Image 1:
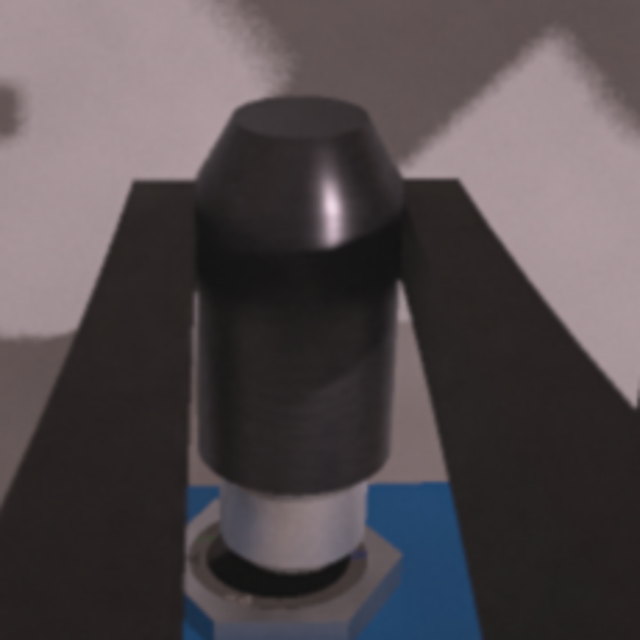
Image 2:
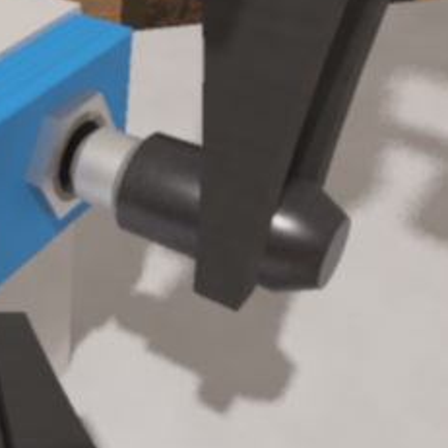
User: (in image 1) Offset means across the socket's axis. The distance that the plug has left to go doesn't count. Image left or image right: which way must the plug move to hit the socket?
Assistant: Image left

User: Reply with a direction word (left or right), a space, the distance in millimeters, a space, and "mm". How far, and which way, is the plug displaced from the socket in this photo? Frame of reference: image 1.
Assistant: right 1.6 mm

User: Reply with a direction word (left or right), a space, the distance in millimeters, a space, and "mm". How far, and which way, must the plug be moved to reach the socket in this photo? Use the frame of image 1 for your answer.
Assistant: left 1.6 mm

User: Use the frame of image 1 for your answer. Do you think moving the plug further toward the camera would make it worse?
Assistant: Yes

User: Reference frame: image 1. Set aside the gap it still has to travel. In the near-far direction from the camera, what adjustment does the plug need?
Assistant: Move it farther from the camera.

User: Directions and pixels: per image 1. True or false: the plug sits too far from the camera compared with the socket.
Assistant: False
